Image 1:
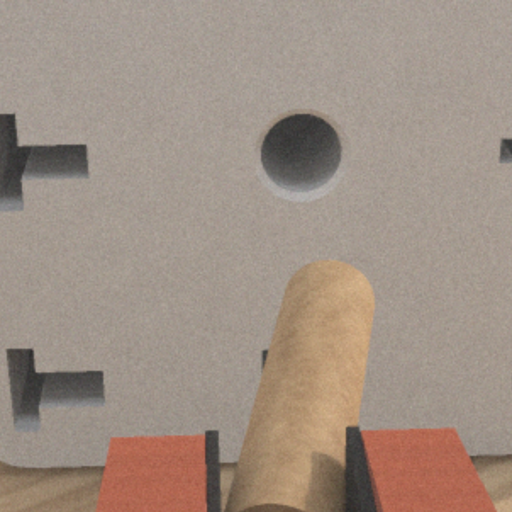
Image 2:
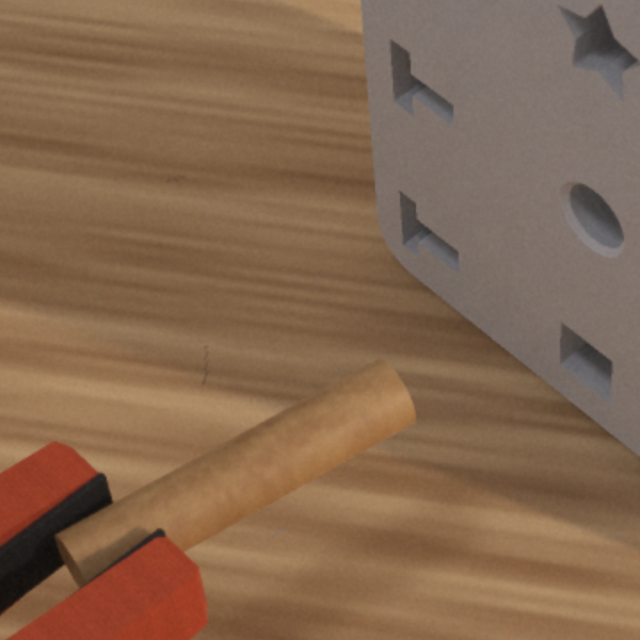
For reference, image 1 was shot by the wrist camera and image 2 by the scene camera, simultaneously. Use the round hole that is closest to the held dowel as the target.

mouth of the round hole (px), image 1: (301, 156)
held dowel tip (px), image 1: (329, 302)
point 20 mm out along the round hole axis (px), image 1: (315, 218)
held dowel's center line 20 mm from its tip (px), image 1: (308, 400)
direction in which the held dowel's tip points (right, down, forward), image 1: [0.15, -0.51, 0.85]
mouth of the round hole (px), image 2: (591, 219)
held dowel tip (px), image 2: (395, 391)
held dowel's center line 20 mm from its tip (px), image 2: (251, 471)
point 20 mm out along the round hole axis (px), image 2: (475, 308)
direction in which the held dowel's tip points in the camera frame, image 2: [0.83, -0.47, 0.30]
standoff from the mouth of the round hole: 34 mm
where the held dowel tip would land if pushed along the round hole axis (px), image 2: (593, 238)
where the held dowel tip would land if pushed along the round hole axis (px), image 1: (304, 183)
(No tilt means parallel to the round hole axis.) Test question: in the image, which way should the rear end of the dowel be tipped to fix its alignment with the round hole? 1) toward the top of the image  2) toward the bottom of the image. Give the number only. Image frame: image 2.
2
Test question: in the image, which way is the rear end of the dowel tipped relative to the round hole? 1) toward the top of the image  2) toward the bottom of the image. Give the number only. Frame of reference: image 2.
1
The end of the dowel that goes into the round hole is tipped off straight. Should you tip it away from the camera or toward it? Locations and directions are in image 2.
away
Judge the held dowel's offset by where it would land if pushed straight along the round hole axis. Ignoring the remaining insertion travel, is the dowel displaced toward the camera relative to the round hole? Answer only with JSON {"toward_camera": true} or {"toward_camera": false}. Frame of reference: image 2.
{"toward_camera": false}
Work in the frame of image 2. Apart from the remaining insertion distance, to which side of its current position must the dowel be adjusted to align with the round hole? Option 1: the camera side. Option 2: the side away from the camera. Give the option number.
1
